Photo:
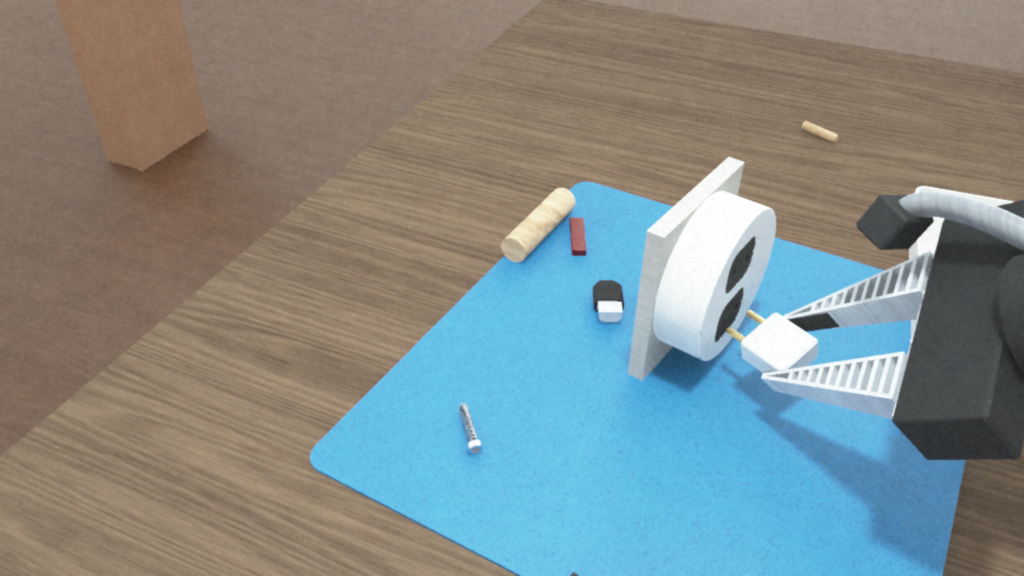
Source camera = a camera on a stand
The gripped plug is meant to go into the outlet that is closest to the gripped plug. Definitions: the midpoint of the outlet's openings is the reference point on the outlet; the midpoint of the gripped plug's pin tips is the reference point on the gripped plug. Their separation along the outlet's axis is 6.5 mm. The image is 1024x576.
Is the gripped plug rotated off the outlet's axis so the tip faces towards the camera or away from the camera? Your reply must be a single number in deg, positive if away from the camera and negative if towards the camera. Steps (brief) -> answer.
If it were straight, the gripped plug would be seen about 77° from end-on
It's seen about 64° from end-on
Its back end leans 77 - 64 = 13° towards the camera, so its tip points away from the camera
Answer: 13
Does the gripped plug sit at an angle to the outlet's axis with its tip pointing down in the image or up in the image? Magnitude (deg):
Up, 10°
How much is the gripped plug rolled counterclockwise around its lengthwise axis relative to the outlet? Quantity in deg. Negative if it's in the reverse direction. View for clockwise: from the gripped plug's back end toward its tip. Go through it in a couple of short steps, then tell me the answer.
Across its tip, its midline runs from (725, 331) to (750, 310)
Matched to the outlet, that would run from (726, 327) to (749, 314)
So it's rolled about 18° counterclockwise
Answer: 18
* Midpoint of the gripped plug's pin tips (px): (738, 320)
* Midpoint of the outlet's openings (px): (729, 314)
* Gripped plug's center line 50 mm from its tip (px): (798, 362)
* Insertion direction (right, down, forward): [-0.80, -0.38, 0.46]
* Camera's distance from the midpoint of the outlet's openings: 58.0 cm
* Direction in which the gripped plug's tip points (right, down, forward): [-0.59, -0.50, 0.63]
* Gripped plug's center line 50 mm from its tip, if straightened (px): (810, 352)
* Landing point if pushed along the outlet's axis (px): (729, 316)
